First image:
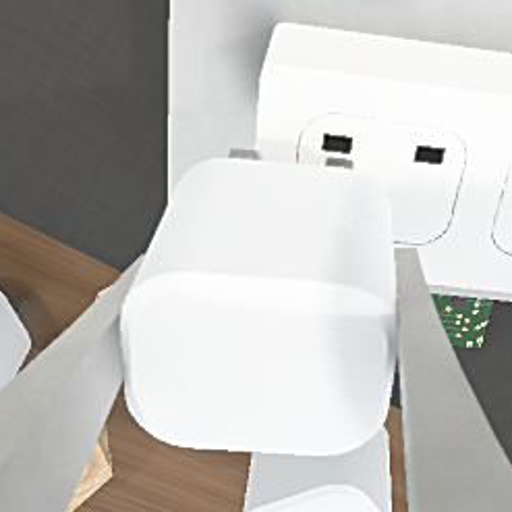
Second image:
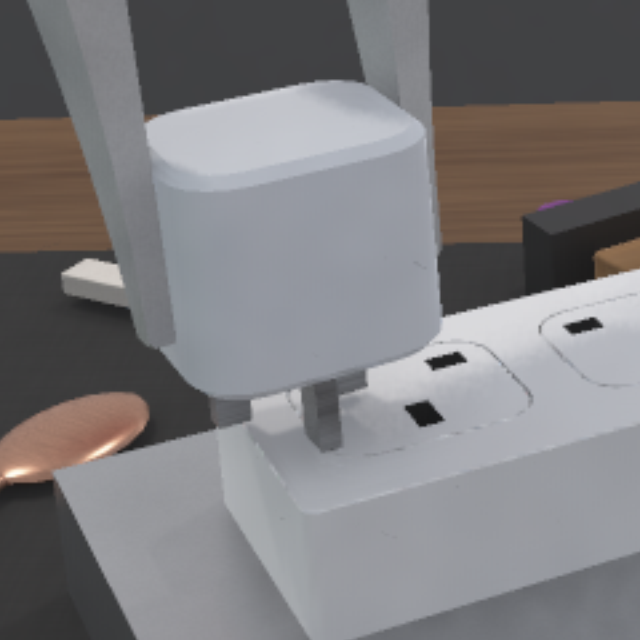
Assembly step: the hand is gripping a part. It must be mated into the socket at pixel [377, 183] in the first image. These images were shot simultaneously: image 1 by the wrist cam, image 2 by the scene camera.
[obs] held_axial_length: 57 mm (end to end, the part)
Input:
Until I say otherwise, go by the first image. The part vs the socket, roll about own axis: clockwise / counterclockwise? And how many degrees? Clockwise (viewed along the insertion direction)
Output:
counterclockwise, 2.2°
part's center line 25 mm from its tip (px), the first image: [278, 259]
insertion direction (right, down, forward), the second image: [0.01, 0.94, 0.35]
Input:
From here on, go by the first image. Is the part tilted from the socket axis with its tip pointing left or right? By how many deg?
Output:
right, 0.3°
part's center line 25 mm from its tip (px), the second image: [295, 298]
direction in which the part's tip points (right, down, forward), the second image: [0.04, 0.94, 0.33]
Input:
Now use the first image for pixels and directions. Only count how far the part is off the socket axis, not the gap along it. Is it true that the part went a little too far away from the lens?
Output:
Yes
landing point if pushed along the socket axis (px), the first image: [290, 189]
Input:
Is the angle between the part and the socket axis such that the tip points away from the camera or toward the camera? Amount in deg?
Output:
away, 2.1°
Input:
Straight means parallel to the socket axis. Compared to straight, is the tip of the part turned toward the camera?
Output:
No
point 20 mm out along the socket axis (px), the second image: [402, 298]
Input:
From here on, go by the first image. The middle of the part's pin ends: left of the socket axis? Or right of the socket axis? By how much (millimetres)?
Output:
left, 20.9 mm
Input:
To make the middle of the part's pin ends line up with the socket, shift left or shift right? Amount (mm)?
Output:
right, 20.9 mm
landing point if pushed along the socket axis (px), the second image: [310, 435]
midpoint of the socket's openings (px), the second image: [409, 396]
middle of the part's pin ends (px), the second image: [309, 426]
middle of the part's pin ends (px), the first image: [289, 194]
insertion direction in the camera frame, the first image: [-0.02, -0.48, 0.88]
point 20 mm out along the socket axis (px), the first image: [379, 234]
